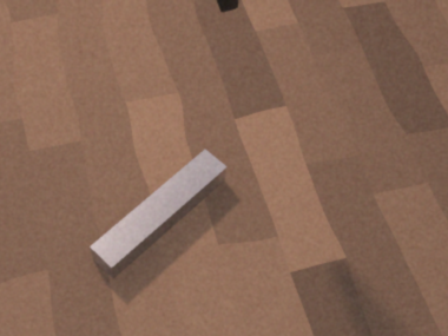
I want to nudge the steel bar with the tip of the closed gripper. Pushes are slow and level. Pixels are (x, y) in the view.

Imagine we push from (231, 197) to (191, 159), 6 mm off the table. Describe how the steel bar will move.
It slides, and turns counterclockwise by about 30° (seen from above).
